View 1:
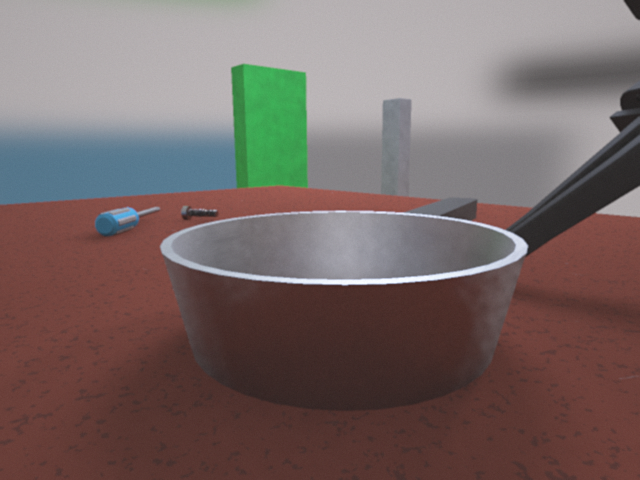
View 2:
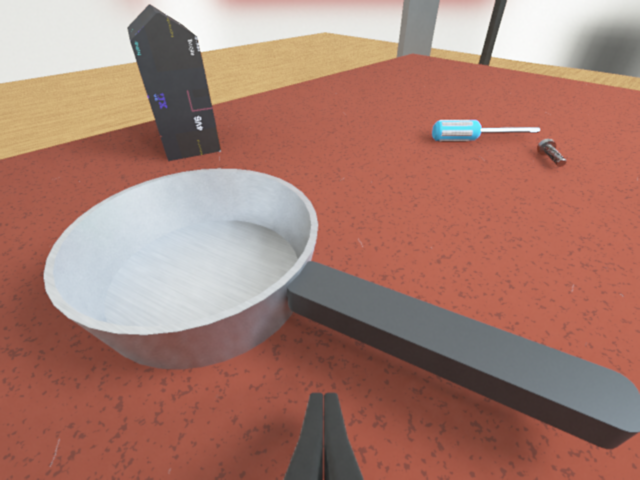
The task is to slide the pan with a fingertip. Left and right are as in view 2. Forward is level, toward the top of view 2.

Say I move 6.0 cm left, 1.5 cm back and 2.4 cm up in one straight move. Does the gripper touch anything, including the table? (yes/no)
no
